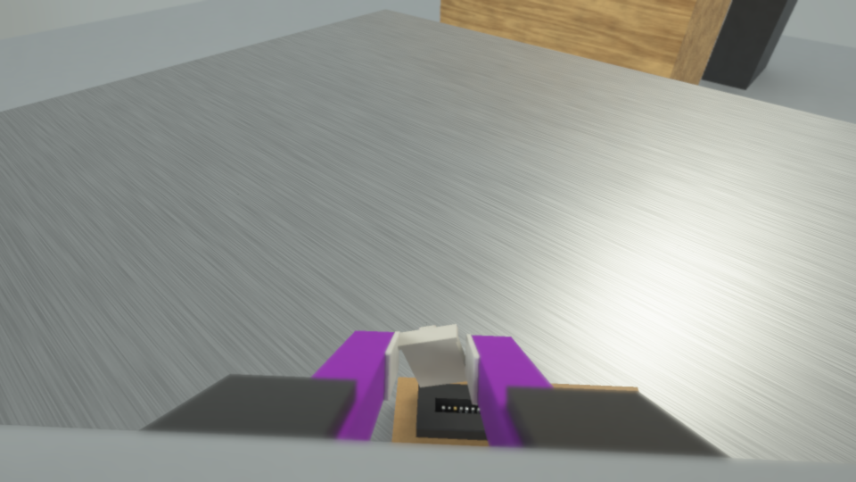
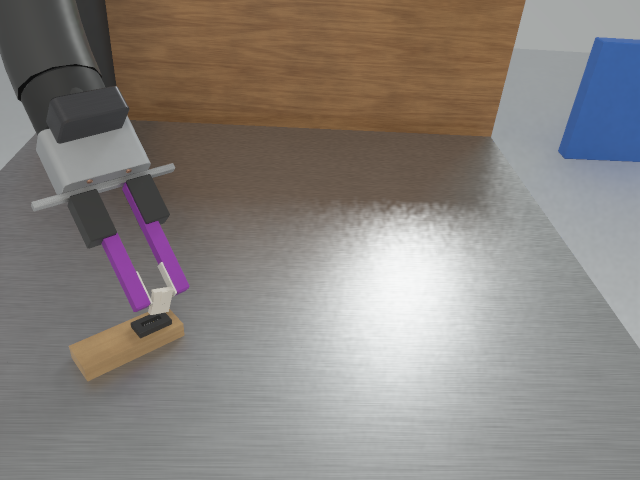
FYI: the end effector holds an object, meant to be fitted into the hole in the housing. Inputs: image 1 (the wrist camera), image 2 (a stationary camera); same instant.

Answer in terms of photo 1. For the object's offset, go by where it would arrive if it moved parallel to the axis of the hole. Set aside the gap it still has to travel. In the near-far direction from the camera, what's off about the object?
It's too far from the camera.

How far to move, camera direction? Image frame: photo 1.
3.5 mm toward the camera.

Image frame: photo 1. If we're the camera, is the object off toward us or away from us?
away from us

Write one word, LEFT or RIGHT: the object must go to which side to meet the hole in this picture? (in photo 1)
RIGHT

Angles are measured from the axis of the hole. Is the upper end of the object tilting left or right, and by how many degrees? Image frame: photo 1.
Left, 16.5 degrees

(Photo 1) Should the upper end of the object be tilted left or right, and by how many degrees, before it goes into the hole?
Right, 16.5 degrees
